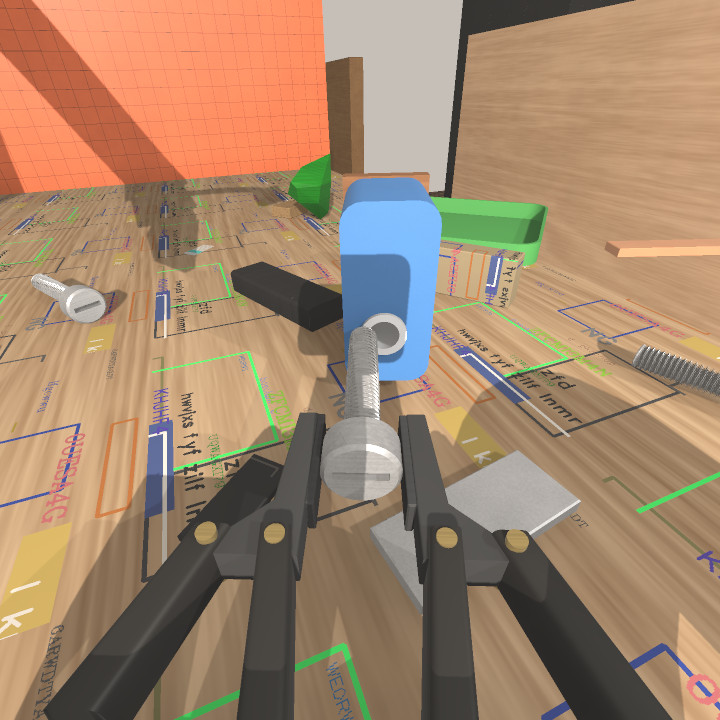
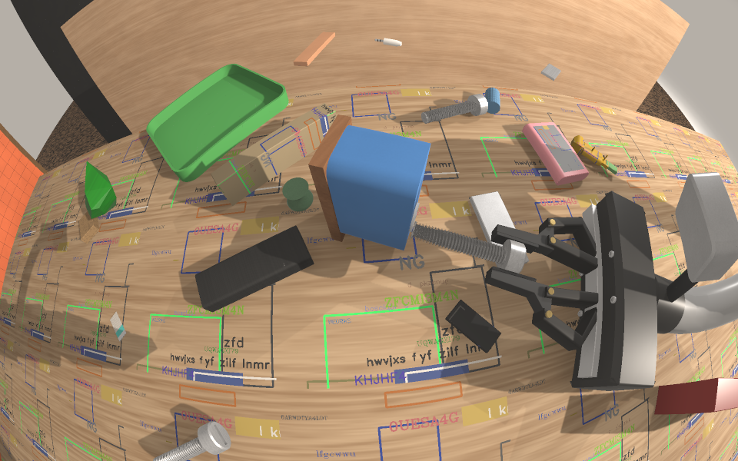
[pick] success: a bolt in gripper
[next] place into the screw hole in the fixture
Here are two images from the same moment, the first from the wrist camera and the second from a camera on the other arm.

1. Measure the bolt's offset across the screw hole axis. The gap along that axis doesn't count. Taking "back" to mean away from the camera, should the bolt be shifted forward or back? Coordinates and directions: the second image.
back

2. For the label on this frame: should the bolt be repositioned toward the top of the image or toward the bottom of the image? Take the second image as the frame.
Top

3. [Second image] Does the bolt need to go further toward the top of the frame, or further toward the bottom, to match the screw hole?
Further toward the top
